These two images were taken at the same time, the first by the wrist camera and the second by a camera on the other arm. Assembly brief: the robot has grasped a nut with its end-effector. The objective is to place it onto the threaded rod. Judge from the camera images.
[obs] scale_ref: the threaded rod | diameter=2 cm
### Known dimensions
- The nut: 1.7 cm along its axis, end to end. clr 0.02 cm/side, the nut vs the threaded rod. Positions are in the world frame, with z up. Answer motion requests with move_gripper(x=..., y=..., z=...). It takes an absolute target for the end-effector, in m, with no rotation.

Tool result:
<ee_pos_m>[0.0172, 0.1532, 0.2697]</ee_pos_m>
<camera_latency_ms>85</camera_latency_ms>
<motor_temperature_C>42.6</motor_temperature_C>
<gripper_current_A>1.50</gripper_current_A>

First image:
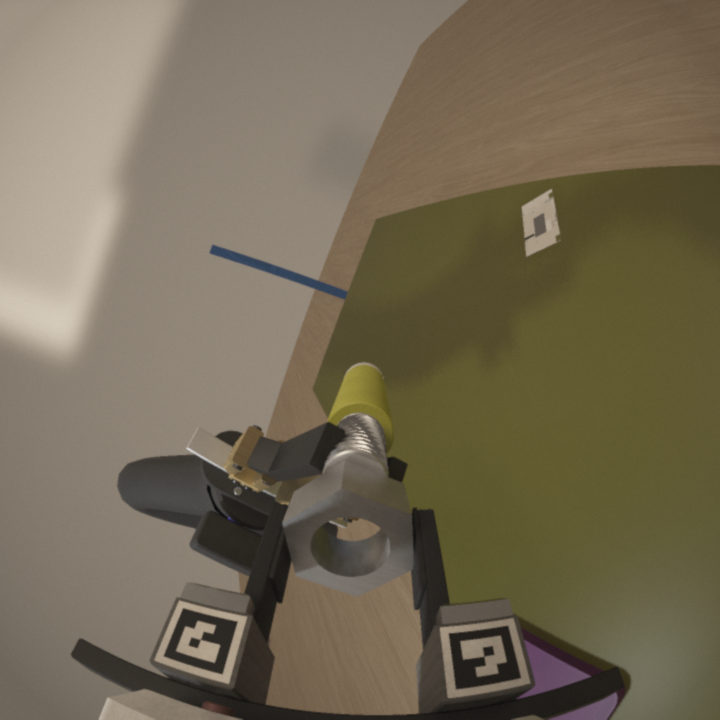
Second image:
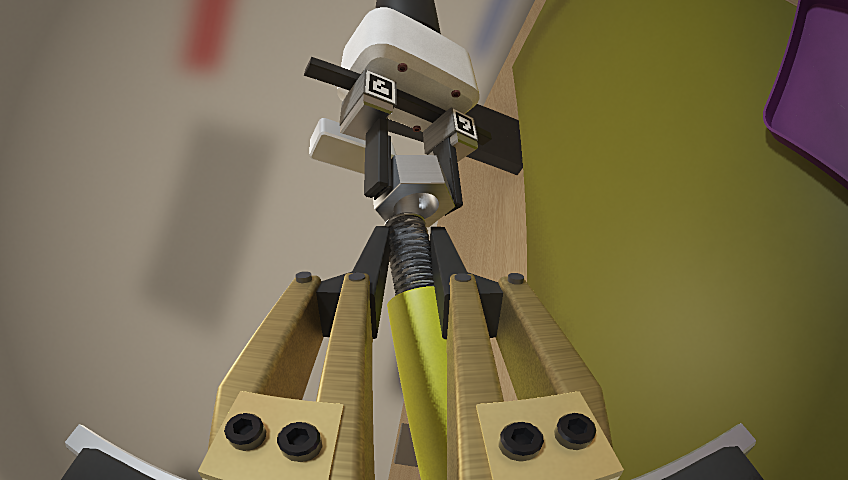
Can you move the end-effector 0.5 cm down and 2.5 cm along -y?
move_gripper(x=0.0172, y=0.1282, z=0.2647)
